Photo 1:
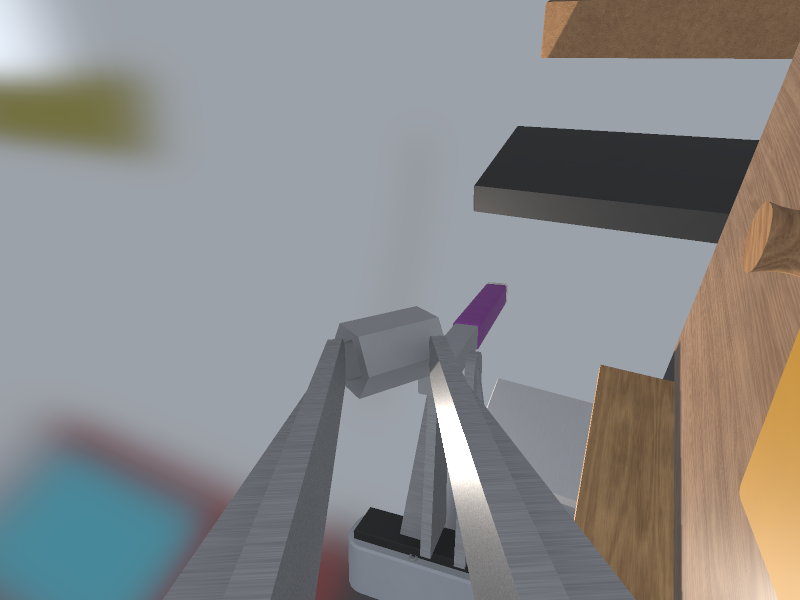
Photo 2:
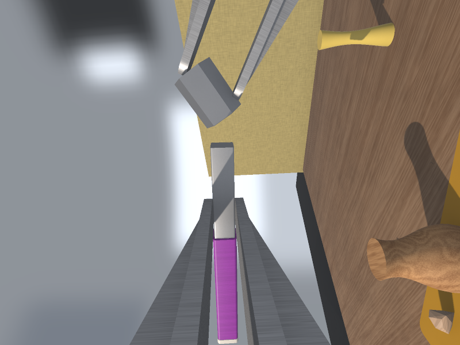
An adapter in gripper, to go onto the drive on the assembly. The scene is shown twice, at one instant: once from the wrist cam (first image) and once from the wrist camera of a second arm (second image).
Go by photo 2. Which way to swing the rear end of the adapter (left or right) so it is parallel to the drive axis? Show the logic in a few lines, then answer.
Leading end at [223, 116]
30 mm back along its center line: [194, 74]
If it were straight, that would be at [222, 64]
The difference has a component of 28.8 px left
At about 1.7 px/mm, that's 28.8 / 1.7 = 16.9 mm
Its rear end leans asin(16.9 / 30) = 34° that way, so its leading end points right
=> Right

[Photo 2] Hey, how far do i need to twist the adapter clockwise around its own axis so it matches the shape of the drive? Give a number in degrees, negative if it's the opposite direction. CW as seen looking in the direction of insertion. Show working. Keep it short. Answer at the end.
Across its leading end, its midline runs from [210, 127] to [236, 106]
Matched to the drive, that would run from [209, 127] to [238, 105]
So it's rolled about 26° counterclockwise
=> 26

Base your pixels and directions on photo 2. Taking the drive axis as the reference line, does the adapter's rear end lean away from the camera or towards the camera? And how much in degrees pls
0 degrees

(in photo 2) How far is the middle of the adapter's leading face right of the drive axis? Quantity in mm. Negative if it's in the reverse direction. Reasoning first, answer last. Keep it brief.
Leading end at [223, 116], drive at [222, 144]
Gap along the axis ≈ 12.4 mm
Pushed straight on, it lands at [224, 136]
Its miss has a component of 2.7 px right
Scale that way ≈ 1.67 px/mm
Offset = 2.7 / 1.67 = 1.6 mm
=> 1.6

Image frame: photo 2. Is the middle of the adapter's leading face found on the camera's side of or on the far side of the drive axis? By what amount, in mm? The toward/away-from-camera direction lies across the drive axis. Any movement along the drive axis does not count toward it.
23.9 mm to the far side

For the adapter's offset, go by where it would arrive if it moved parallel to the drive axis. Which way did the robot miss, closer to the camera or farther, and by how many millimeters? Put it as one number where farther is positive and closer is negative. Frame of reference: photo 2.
+23.9 mm

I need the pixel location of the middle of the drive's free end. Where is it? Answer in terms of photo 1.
[432, 382]

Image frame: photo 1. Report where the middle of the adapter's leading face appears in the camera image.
[426, 339]

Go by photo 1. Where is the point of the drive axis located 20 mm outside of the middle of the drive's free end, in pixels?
[415, 405]

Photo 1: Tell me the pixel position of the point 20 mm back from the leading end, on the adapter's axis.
[380, 352]

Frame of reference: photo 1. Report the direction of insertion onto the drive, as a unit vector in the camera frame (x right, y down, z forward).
[0.36, -0.28, 0.89]

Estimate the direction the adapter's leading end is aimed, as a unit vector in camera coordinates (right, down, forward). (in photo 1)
[0.82, -0.18, 0.54]

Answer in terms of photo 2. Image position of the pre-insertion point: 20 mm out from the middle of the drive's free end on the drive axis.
[220, 107]

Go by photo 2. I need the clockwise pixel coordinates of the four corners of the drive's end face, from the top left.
[210, 142], [232, 142], [234, 147], [210, 148]

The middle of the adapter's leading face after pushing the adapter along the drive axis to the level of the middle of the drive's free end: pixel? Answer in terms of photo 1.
[436, 328]

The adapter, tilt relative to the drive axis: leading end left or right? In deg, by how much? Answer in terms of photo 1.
34 degrees right

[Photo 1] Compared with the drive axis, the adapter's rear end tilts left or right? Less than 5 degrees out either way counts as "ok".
Left
